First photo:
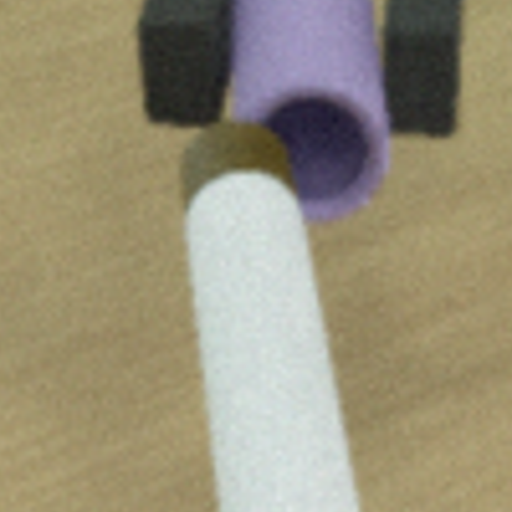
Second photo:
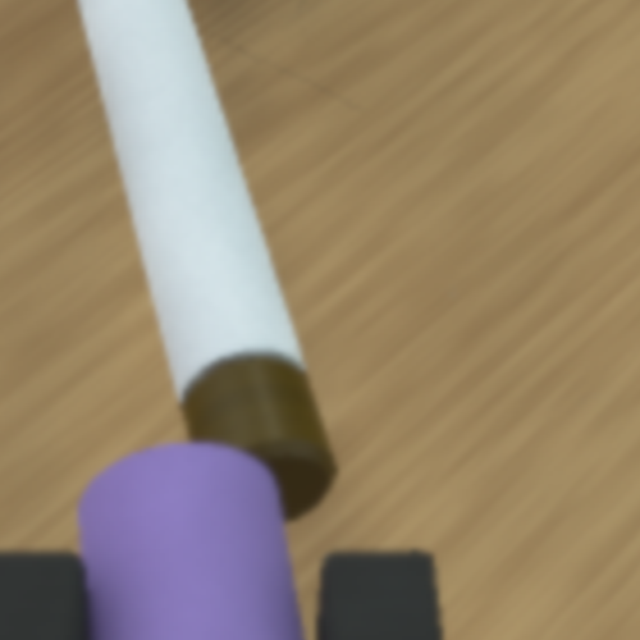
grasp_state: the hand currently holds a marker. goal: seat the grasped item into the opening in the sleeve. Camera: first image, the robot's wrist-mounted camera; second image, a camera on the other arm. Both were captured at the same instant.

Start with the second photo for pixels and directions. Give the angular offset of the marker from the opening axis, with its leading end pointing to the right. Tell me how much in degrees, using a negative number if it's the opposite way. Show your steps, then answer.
Leading end at (273, 493)
50 mm back along its center line: (167, 125)
If it were straight, that would be at (205, 120)
The difference has a component of 37.8 px to the left
At about 9.47 px/mm, that's 37.8 / 9.47 = 4.0 mm
Its back end leans asin(4.0 / 50) = 5° that way, so its leading end points to the right
Answer: +5
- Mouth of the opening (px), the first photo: (311, 156)
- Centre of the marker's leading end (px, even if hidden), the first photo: (234, 165)
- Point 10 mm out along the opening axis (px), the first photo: (314, 208)
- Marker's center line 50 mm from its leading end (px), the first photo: (282, 468)
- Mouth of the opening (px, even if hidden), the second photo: (178, 503)
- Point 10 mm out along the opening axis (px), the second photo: (166, 414)
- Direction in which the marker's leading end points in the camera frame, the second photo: [0.22, 0.74, -0.63]
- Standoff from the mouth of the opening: 0.5 mm
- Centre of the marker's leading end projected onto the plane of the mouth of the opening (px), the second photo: (274, 498)
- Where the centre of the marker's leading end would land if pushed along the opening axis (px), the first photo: (234, 162)
